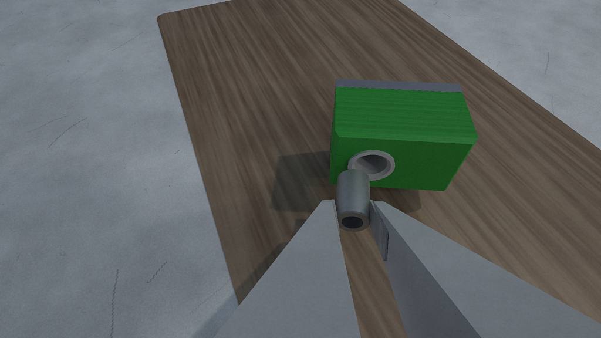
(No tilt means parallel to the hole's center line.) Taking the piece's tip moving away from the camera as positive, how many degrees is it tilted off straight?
6°
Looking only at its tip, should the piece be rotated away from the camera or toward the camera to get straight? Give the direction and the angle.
Toward the camera, 6°
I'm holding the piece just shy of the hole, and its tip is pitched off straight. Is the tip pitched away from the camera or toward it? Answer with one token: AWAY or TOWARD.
AWAY
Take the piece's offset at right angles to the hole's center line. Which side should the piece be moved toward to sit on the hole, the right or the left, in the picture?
right
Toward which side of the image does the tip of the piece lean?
Right
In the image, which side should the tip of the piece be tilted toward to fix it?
Left
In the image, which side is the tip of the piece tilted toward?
Right
